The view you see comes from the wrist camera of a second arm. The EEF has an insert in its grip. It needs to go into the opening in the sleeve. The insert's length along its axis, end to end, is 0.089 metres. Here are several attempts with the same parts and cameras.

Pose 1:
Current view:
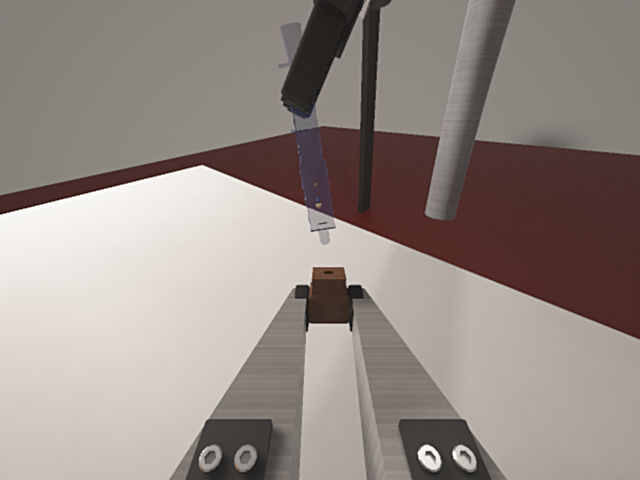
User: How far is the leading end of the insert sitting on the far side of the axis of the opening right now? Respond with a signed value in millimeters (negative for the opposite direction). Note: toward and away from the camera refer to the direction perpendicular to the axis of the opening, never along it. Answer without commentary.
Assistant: -0.1
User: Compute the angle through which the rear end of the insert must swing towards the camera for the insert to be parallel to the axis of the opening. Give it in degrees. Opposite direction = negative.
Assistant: -1
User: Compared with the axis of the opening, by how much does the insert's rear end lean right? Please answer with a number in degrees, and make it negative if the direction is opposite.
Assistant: -9
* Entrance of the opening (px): (328, 272)
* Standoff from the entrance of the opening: 14.7 mm

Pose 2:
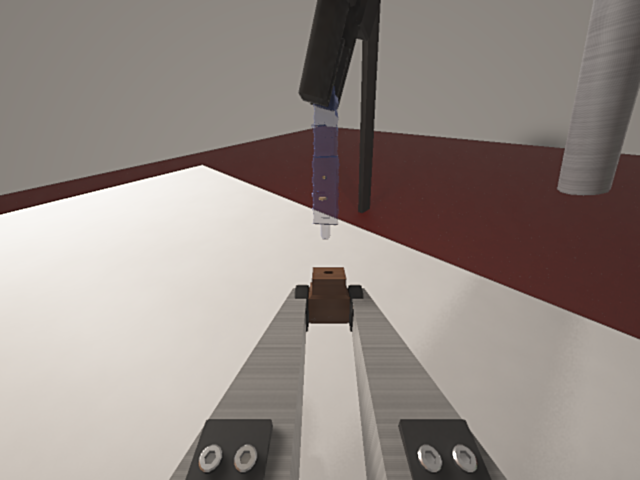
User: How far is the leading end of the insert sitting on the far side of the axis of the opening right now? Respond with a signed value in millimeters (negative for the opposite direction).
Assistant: 0.7
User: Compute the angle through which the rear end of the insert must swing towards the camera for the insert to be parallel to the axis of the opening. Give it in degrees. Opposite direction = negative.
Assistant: 4
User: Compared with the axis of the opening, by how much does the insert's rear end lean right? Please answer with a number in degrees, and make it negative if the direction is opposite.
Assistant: 0
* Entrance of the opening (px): (328, 272)
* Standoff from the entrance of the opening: 16.9 mm

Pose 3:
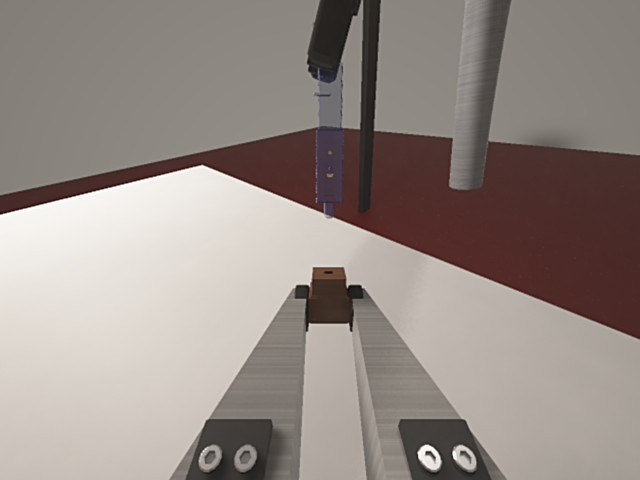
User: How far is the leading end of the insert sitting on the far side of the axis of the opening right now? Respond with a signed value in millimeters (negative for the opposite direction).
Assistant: 0.0
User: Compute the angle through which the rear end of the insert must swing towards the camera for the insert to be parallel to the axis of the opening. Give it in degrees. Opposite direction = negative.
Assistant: 0
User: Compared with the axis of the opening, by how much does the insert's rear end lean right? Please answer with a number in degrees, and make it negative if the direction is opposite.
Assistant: 0
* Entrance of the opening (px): (328, 272)
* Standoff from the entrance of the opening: 27.5 mm

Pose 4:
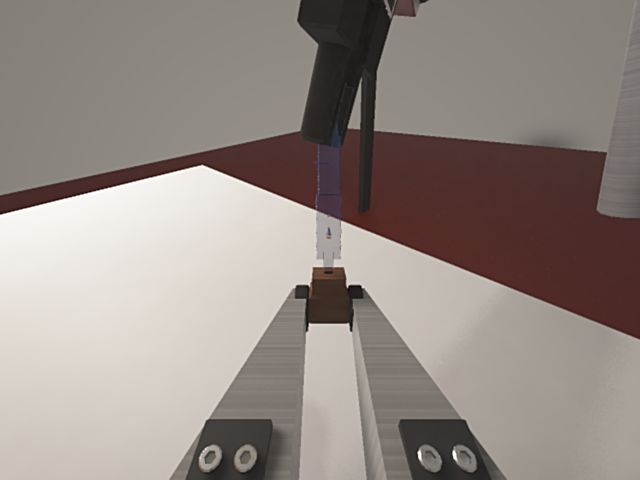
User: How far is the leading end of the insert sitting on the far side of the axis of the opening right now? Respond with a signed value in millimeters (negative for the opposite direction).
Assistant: 0.0
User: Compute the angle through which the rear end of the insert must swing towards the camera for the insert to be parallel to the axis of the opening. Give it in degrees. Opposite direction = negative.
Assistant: 0
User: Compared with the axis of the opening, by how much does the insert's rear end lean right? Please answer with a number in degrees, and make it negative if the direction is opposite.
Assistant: 0
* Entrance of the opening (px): (328, 272)
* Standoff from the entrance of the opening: 0.2 mm

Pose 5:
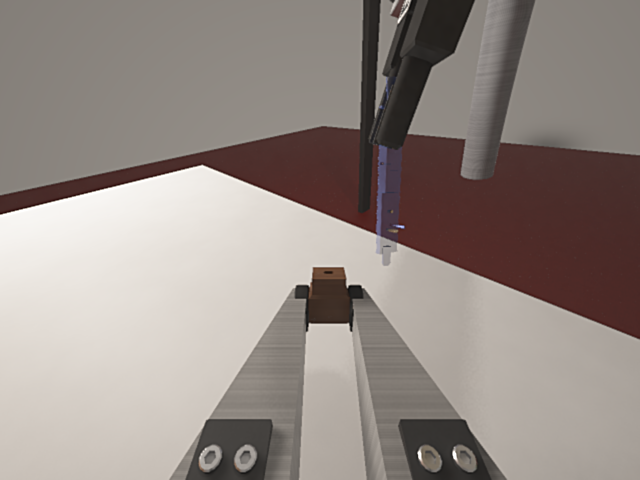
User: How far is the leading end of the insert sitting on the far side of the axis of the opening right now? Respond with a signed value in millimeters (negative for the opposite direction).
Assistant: 13.6
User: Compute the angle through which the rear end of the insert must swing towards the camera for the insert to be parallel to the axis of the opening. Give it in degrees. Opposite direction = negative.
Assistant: 2
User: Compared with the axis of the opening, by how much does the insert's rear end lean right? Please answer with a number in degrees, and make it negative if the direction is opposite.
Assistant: -1
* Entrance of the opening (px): (328, 272)
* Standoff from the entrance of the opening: 0.2 mm

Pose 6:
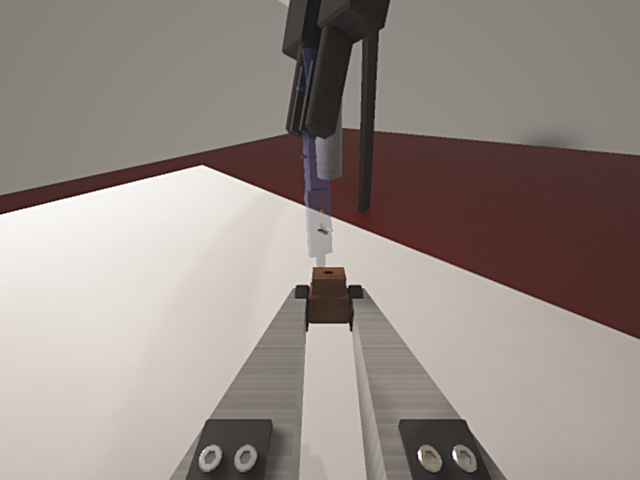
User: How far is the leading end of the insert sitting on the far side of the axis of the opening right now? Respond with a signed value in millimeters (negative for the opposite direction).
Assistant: -0.9
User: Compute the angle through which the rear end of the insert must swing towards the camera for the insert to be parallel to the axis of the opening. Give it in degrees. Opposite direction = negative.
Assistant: -5
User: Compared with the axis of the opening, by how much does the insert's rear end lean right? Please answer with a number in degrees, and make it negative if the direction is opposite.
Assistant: -2
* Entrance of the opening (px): (328, 272)
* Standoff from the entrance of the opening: 3.0 mm

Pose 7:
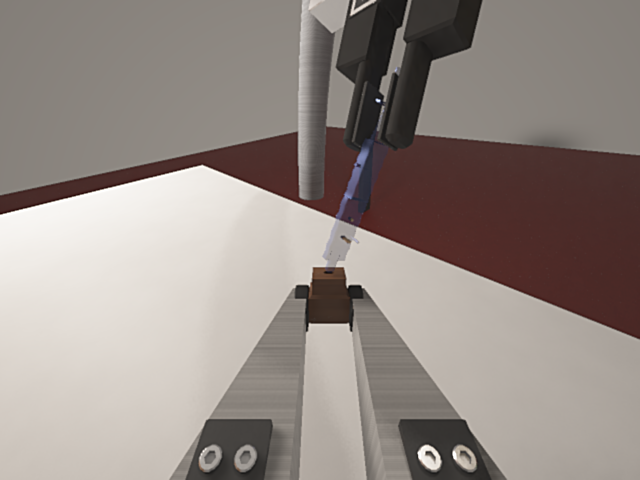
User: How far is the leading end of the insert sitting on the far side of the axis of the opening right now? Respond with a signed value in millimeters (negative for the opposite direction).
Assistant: 0.0
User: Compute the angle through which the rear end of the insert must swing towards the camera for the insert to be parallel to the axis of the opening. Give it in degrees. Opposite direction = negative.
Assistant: -5
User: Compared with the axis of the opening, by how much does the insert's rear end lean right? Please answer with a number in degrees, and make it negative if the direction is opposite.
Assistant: 18
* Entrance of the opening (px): (328, 272)
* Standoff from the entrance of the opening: 0.6 mm

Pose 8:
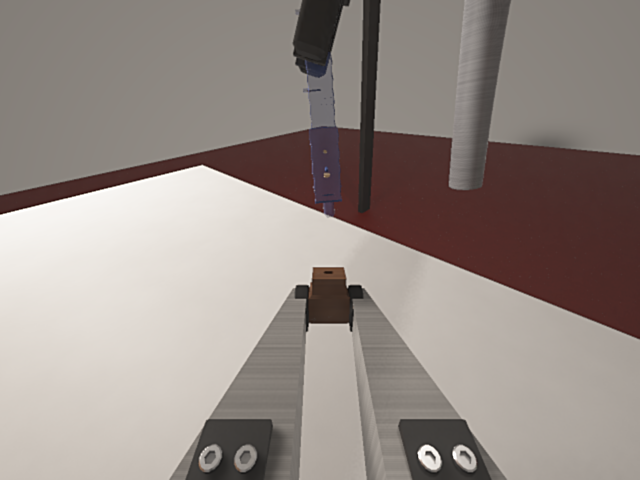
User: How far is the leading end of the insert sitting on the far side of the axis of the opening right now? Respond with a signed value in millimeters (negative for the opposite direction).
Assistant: -1.4
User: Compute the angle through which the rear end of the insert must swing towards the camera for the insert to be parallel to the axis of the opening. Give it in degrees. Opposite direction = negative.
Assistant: -6
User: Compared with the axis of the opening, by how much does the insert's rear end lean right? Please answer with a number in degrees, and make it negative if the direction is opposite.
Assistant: -4
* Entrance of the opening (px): (328, 272)
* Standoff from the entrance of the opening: 28.2 mm
